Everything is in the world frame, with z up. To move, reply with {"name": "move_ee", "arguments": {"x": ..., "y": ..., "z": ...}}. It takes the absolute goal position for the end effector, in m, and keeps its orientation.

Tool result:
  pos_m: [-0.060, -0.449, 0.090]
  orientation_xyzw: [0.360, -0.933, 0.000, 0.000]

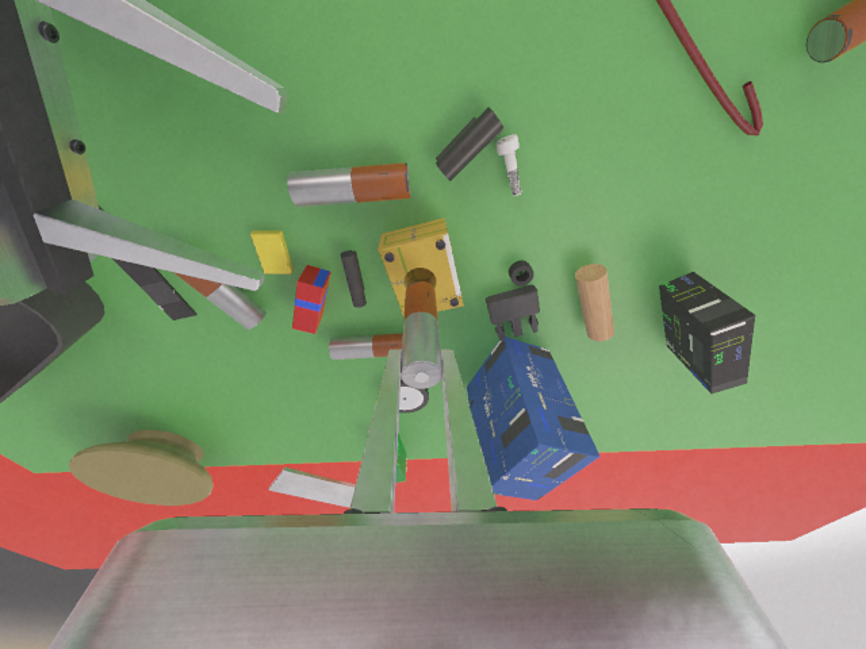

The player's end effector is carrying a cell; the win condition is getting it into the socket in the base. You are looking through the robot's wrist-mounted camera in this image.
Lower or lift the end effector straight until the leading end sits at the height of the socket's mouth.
{"name": "move_ee", "arguments": {"x": -0.060, "y": -0.449, "z": 0.077}}
